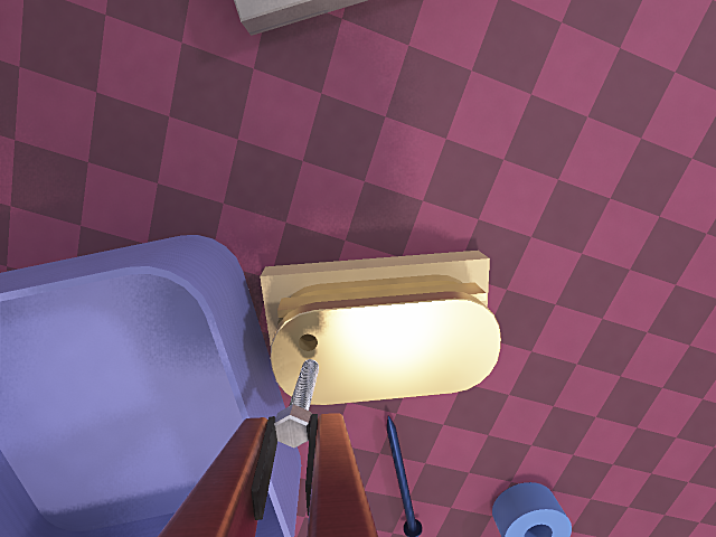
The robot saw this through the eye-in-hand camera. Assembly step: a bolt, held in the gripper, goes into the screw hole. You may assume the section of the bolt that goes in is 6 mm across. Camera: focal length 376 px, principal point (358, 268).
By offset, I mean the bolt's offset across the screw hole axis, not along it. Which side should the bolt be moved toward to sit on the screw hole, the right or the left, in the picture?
left
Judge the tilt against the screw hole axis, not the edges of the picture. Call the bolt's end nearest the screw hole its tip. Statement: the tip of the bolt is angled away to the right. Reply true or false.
true
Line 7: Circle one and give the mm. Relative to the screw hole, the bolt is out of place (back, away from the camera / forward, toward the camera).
Back, away from the camera, 6.0 mm
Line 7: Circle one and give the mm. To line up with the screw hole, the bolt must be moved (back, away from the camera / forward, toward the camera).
Forward, toward the camera, 6.0 mm
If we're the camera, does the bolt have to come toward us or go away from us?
toward us
